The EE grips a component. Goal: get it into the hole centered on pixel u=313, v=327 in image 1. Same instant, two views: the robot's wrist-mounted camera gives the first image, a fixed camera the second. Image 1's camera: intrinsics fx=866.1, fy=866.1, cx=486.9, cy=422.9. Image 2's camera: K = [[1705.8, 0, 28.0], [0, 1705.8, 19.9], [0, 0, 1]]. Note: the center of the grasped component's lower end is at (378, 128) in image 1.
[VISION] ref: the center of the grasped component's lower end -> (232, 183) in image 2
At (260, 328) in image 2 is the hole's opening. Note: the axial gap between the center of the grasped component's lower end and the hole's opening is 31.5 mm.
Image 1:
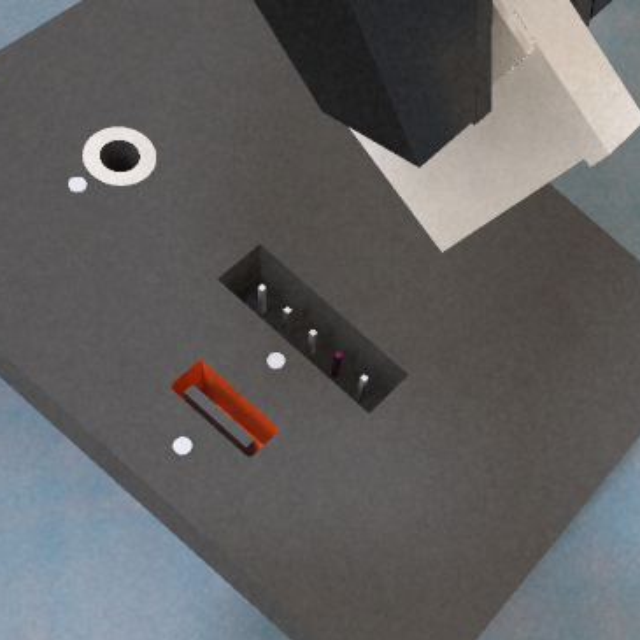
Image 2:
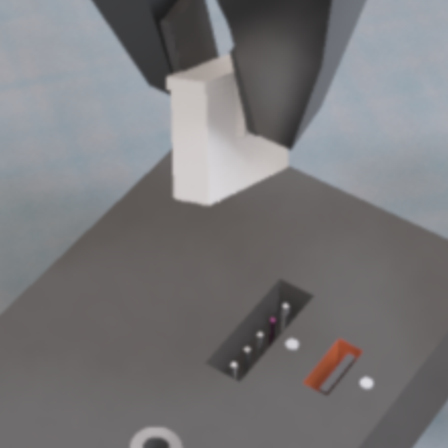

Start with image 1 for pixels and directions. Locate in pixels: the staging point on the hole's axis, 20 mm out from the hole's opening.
(324, 242)
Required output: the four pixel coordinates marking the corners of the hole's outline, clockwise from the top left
(217, 279), (260, 243), (408, 374), (369, 413)
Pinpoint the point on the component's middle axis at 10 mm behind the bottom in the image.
(446, 66)
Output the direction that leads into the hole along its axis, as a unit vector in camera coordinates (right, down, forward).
[-0.24, 0.32, 0.92]
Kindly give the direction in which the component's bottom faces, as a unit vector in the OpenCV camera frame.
[-0.64, 0.26, 0.72]
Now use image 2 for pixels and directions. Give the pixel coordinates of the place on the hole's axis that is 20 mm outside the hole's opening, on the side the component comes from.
(266, 247)
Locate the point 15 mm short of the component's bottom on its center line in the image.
(230, 95)
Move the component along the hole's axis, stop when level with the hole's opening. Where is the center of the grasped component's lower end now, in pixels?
(226, 313)
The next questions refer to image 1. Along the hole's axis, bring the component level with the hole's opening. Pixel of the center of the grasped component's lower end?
(347, 289)
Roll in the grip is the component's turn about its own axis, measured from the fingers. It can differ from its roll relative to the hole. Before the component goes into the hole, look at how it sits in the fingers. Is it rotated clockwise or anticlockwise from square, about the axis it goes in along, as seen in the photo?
It's rotated clockwise from square.
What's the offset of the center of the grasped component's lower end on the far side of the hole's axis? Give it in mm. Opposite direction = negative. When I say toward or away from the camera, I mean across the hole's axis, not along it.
5.9
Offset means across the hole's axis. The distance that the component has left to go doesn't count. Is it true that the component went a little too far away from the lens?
Yes
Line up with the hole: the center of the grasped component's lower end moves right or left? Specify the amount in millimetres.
3.3 mm left
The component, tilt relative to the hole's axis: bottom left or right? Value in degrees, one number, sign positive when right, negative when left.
-26
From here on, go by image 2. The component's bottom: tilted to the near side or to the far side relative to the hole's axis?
Near side
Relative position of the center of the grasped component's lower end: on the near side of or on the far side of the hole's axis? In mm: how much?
2.8 mm to the far side
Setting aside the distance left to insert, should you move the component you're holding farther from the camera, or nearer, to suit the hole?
Nearer
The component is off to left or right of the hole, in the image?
Left
